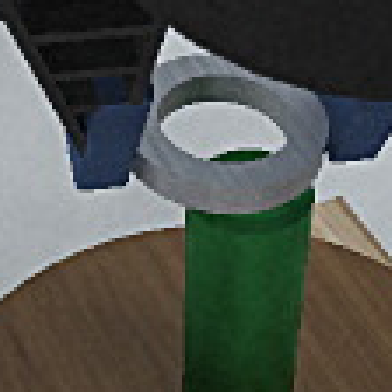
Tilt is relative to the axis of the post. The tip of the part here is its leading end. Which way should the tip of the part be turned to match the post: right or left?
Right

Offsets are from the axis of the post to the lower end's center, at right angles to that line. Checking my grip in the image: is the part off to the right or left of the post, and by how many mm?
Left, 5.8 mm

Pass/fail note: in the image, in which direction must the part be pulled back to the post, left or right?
Right

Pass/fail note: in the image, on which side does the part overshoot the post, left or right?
Left
